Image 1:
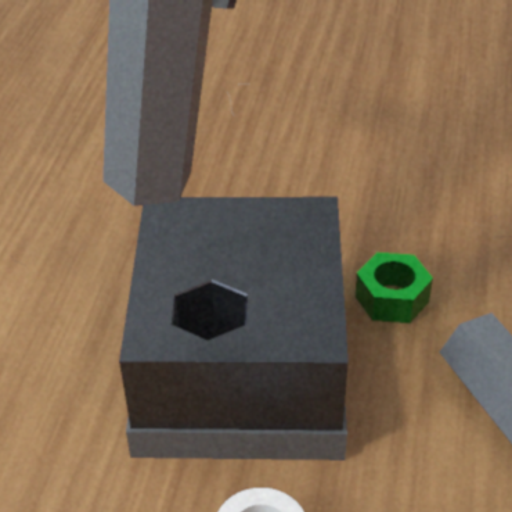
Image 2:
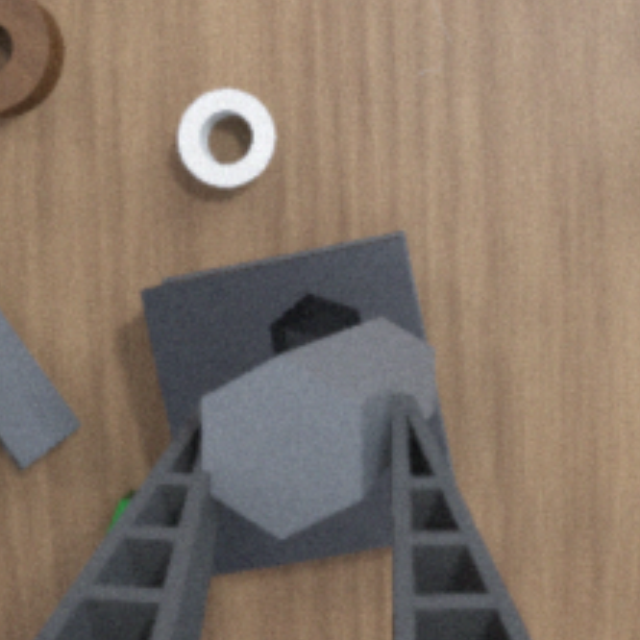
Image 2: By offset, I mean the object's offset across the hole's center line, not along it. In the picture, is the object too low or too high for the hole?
It's too low in the picture.
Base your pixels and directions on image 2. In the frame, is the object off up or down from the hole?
down
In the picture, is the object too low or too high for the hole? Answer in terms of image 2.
It's too low in the picture.
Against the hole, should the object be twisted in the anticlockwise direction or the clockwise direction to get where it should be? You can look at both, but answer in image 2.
anticlockwise
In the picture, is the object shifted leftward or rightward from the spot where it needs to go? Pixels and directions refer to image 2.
It's shifted rightward.
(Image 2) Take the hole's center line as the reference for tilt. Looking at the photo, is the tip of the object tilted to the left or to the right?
To the right.
